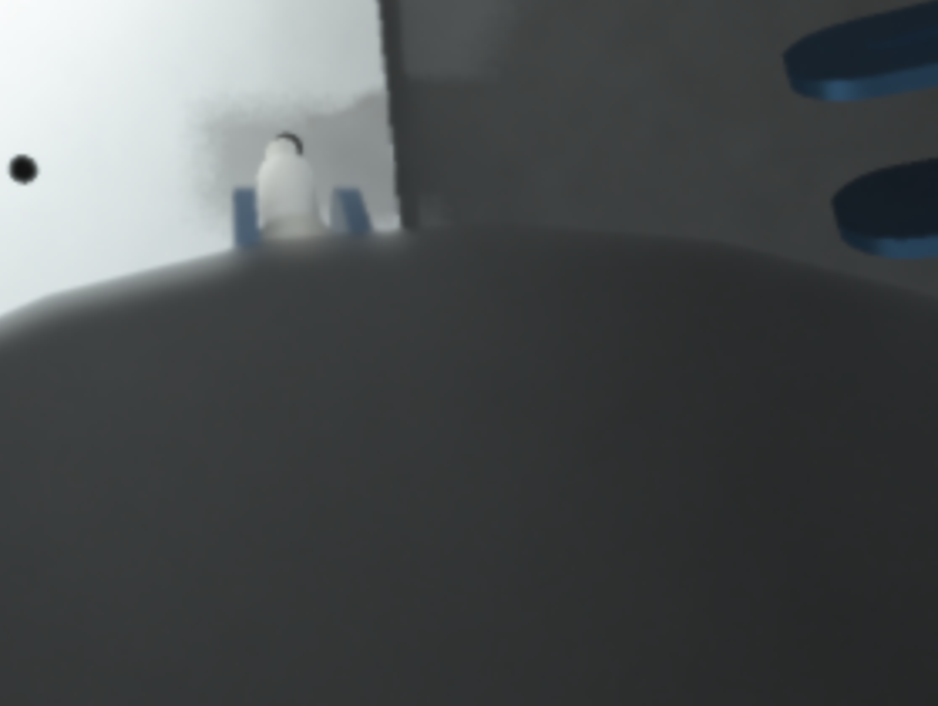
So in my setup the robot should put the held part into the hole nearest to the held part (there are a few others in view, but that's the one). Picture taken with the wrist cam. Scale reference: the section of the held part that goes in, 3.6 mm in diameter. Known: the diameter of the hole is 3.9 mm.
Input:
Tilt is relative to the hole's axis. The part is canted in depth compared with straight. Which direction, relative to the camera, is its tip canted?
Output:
Toward the camera

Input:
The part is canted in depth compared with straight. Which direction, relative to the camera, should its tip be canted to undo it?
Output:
Away from the camera

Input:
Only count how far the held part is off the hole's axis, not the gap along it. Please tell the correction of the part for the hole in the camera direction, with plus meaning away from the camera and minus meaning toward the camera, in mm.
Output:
+2.9 mm

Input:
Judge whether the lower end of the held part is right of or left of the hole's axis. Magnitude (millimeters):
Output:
Left, 0.6 mm

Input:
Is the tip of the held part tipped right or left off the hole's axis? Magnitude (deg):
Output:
Left, 4.9 deg
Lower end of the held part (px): (281, 152)
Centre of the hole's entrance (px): (287, 148)
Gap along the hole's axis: 8.7 mm
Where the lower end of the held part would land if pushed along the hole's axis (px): (283, 125)
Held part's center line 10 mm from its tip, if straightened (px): (280, 187)
